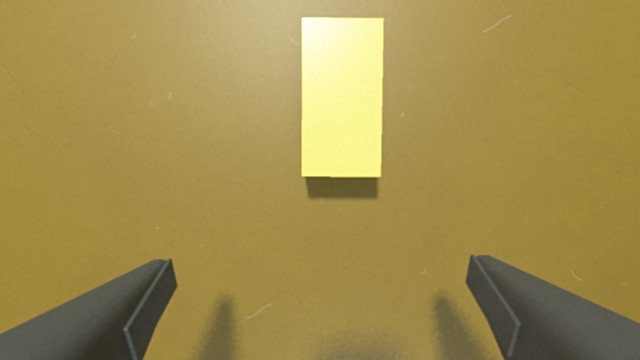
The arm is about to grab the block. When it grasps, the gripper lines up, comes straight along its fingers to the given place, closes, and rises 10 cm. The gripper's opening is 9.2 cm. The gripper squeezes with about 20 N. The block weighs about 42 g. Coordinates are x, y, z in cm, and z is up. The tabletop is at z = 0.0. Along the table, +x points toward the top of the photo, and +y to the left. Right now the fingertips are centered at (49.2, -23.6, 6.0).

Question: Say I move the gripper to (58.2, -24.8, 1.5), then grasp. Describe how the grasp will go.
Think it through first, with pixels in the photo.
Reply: Open fingertips: (240, 28) and (457, 25)
Their height above the table: 1.5 cm
Way in: clear.
The fingers overlap it by 1.0 cm from their tips.
Width at the pads: 3.2 cm
Once gripped, the pads press on it head-on.
Weight: about 42 g
Center of mass: (340, 102)
The pads can hold that.
Answer: It's held firmly, and lifts cleanly.
